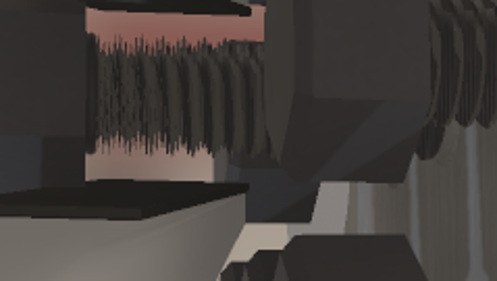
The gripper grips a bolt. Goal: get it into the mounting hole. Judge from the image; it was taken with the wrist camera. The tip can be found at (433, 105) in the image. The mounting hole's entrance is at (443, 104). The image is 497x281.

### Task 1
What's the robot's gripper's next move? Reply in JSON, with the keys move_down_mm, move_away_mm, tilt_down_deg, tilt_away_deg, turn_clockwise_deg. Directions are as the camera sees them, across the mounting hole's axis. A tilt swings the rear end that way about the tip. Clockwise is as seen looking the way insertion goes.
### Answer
{"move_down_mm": -0.1, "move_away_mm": 0.0, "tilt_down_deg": 0, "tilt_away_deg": 0, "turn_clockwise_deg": 0}
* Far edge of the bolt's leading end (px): (419, 104)
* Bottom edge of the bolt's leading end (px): (431, 159)
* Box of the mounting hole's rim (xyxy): [427, 41, 461, 167]
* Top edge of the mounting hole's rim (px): (445, 41)
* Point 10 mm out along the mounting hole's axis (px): (348, 101)
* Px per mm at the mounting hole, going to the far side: 2.6
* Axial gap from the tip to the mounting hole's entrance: 1.2 mm
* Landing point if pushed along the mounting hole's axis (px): (443, 105)
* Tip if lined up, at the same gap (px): (433, 104)
